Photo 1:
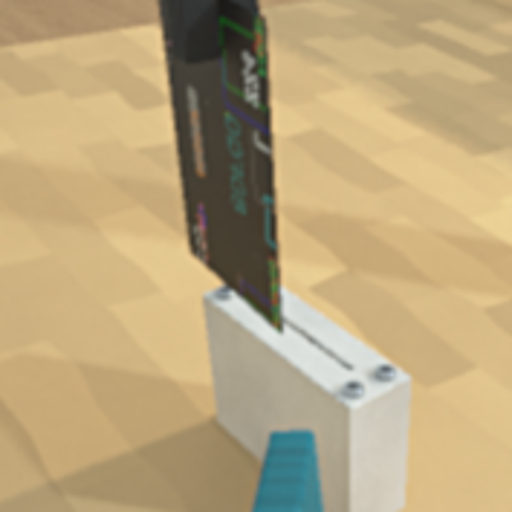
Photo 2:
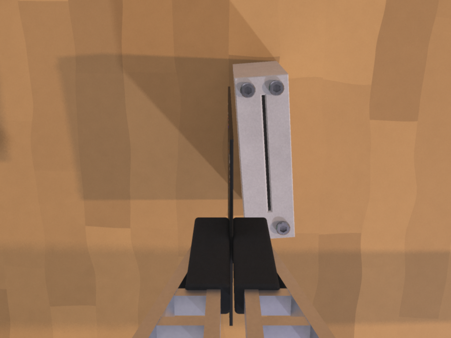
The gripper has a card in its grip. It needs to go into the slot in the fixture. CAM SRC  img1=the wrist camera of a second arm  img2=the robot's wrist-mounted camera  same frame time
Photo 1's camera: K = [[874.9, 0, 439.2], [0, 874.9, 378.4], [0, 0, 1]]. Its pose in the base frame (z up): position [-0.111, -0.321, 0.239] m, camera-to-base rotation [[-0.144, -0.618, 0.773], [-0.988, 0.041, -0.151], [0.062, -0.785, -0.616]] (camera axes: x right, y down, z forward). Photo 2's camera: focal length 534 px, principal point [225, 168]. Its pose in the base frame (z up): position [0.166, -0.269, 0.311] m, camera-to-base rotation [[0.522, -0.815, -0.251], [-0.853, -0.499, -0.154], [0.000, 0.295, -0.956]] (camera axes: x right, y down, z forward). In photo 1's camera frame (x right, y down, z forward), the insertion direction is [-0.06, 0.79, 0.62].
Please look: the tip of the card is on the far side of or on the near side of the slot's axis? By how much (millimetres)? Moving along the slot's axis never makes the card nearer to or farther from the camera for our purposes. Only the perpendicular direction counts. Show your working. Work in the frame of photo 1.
Photo 1: leading end at [233, 291], slot at [296, 328]
Photo 2: leading end at [229, 150], slot at [266, 155]
Let g be the gap along the axis, d the offset away from photo 1's camera, and s the offset to the right in photo 1
s ≈ -18.1 mm
In photo 1 it looks 11.8 mm out along the axis: 0.82 g + 0.57 d + 0.02 s = 11.8
In photo 2 it looks -5.9 mm out along the axis: 0.28 g - 0.68 d + 0.67 s = -5.9
Solving: g = 16.5 mm, d = -2.4 mm
Final answer: near side, 2.4 mm
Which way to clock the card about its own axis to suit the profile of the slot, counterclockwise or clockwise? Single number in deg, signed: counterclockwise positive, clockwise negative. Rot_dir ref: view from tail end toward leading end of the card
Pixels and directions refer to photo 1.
4
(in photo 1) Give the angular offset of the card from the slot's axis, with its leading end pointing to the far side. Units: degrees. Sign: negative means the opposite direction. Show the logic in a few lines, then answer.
If it were straight, the card would be seen about 58° from end-on
It's seen about 57° from end-on
Its tail end leans 58 - 57 = 1° to the near side, so its leading end points to the far side
Final answer: 1
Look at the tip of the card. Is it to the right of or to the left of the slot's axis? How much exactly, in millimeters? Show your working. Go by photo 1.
Leading end at [233, 291], slot at [296, 328]
Gap along the axis ≈ 16.6 mm
Pushed straight in, it lands at [238, 336]
Its miss has a component of 58.8 px left
Scale that way ≈ 3.25 px/mm
Offset = 58.8 / 3.25 = 18.1 mm
Final answer: left, 18.1 mm
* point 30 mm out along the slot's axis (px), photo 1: [292, 245]
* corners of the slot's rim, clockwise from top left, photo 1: [247, 293], [250, 292], [351, 366], [347, 368]
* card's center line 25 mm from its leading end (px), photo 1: [226, 216]
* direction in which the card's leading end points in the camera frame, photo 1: [-0.07, 0.78, 0.62]
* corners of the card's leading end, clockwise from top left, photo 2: [228, 89], [230, 89], [229, 207], [227, 207]
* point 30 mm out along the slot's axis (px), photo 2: [272, 175]
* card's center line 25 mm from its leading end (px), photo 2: [229, 168]
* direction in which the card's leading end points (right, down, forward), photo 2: [0.00, -0.30, 0.95]
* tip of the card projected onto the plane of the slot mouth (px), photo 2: [228, 141]
